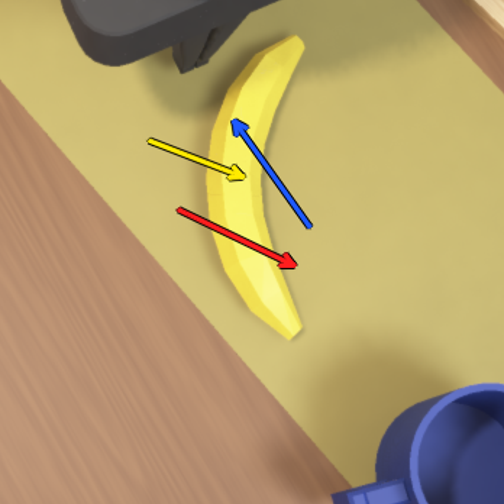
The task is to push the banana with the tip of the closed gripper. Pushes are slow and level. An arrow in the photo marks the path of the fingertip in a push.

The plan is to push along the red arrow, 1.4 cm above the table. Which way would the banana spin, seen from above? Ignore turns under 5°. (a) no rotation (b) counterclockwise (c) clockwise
b
